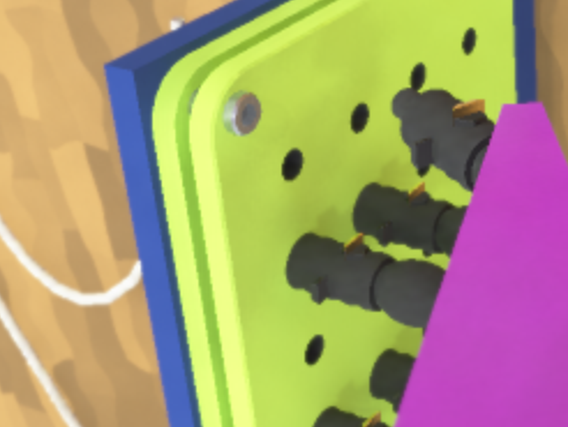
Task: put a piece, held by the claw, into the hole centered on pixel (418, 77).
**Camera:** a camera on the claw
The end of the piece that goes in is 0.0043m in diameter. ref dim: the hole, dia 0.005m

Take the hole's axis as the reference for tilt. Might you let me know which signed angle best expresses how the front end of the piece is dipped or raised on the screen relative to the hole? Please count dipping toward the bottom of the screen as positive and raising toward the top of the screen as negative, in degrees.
-13.5°

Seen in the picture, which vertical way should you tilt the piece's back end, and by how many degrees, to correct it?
Up, 13.5°

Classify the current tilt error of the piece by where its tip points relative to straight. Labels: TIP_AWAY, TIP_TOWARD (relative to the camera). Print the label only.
TIP_AWAY

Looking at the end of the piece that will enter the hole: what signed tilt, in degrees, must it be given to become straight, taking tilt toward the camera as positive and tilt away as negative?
23.2°

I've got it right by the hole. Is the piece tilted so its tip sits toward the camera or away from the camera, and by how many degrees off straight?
Tip away from the camera, 23.2°

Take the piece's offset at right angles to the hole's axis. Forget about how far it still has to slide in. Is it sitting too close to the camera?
Yes

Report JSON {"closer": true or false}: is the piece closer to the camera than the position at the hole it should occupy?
{"closer": true}
